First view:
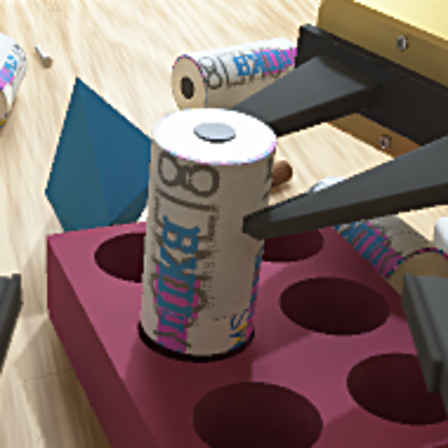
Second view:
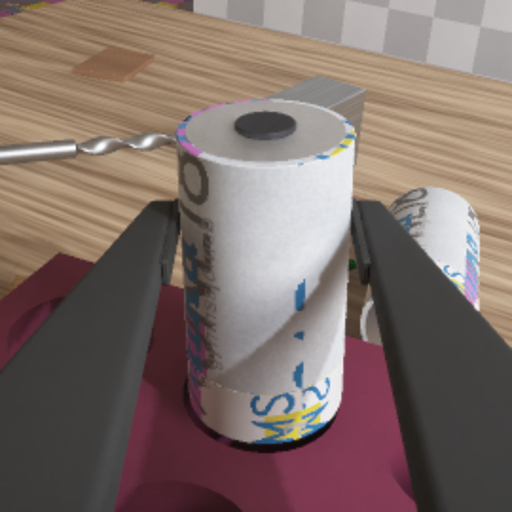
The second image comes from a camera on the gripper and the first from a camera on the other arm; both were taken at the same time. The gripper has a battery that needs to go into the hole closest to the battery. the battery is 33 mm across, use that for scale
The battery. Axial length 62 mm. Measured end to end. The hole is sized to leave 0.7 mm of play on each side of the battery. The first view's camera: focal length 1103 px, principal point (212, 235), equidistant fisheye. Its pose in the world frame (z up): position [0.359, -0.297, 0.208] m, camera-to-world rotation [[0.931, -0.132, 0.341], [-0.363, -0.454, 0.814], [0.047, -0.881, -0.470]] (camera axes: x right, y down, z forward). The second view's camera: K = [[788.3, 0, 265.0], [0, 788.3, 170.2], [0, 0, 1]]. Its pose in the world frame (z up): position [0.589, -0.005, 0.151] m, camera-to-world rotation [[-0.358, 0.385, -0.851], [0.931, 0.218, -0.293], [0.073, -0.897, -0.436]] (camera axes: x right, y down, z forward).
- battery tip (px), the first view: (196, 321)
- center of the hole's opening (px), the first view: (195, 329)
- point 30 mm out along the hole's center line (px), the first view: (200, 239)
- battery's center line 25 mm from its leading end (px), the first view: (203, 249)
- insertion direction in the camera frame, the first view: [-0.05, 0.88, 0.47]
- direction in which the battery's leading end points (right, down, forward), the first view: [-0.09, 0.85, 0.52]
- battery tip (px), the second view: (265, 389)
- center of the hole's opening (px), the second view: (261, 393)
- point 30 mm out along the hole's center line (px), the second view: (271, 279)
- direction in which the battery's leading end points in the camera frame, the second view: [0.00, 0.91, 0.42]
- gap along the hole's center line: 2.1 mm
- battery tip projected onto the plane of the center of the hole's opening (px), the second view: (264, 396)
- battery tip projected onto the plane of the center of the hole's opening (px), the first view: (196, 327)
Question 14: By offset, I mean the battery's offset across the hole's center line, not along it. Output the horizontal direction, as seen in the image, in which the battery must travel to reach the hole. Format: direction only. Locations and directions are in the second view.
left
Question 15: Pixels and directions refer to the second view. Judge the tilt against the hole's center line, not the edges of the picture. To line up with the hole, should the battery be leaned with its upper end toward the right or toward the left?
Its upper end should be leaned toward the right.
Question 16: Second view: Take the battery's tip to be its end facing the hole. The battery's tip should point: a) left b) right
a
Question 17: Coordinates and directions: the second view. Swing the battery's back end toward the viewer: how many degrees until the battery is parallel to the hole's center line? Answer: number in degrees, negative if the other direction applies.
1
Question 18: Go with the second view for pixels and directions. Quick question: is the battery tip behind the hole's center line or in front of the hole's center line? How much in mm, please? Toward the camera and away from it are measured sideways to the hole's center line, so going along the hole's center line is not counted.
in front, 0.9 mm
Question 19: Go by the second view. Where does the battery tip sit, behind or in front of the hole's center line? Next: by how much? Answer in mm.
in front, 0.9 mm
